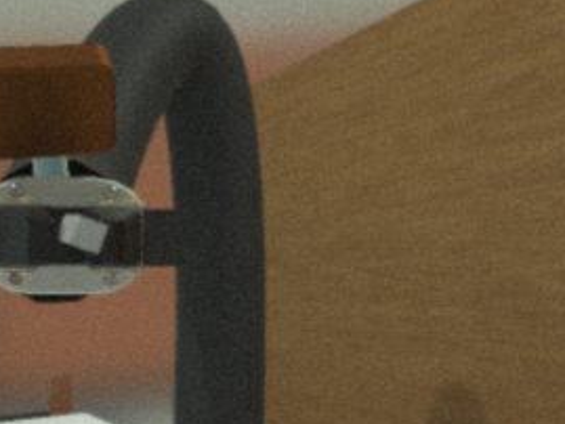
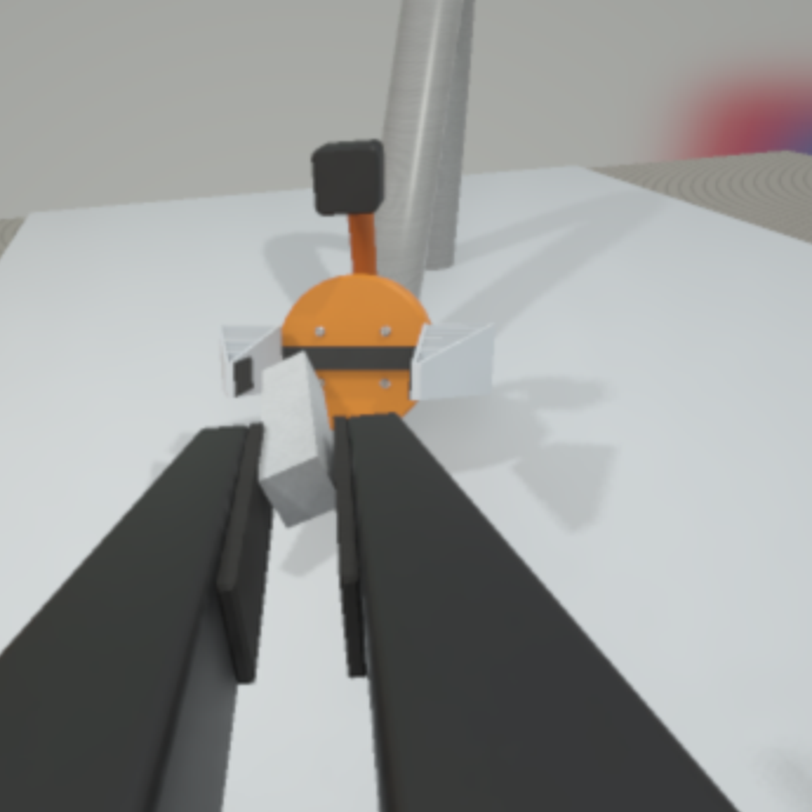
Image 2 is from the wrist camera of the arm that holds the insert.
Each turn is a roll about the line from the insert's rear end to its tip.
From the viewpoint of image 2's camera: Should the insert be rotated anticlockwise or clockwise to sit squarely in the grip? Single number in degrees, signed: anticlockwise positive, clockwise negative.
-19.4
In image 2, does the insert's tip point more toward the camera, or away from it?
away
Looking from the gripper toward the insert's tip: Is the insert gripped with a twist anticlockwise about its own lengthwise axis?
yes
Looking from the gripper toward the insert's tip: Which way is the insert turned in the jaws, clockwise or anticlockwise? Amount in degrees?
19.4 deg anticlockwise
